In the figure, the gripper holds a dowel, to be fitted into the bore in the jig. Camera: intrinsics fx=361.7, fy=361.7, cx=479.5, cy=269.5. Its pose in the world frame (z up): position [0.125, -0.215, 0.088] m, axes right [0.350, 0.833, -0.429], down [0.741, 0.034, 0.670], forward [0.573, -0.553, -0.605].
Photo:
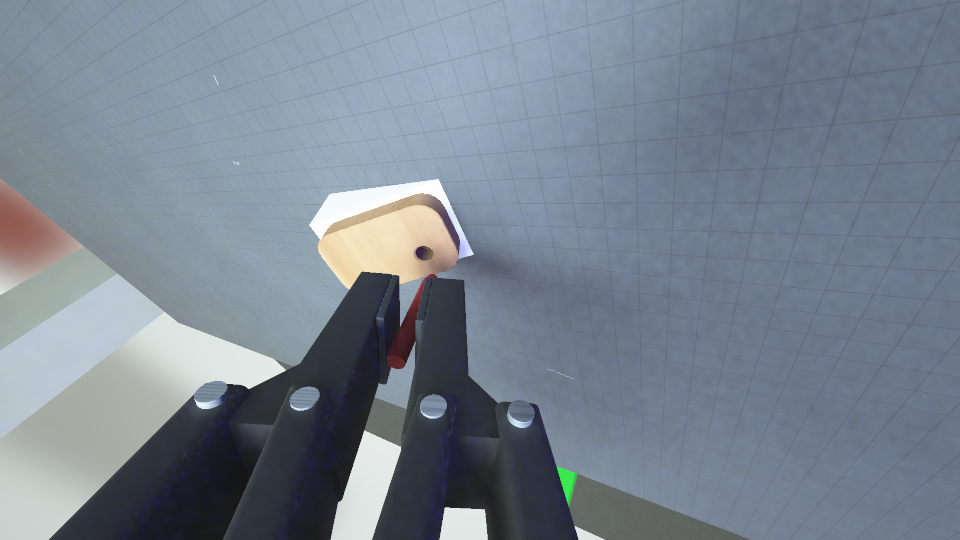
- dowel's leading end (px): (432, 277)
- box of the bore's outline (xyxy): [415, 247, 433, 261]
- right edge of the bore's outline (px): (433, 256)
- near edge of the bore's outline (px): (425, 247)
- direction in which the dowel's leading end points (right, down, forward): [0.17, -0.59, 0.79]
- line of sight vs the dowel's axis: 42°
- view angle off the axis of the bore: 37°
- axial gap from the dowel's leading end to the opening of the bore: 10.9 mm
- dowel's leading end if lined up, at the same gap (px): (419, 273)
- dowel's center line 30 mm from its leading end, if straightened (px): (419, 347)
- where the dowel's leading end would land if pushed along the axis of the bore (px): (436, 258)

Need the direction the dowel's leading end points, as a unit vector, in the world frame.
[0.07, -0.32, -0.95]

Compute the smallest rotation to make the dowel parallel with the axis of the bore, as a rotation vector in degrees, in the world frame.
[-8, 4, -2]

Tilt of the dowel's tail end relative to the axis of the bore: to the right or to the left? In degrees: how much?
left, 9°

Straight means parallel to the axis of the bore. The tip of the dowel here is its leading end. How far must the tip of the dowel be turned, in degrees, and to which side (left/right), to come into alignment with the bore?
9 degrees, left

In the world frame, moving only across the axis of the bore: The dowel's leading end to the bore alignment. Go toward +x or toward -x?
-x
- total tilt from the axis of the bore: 9°
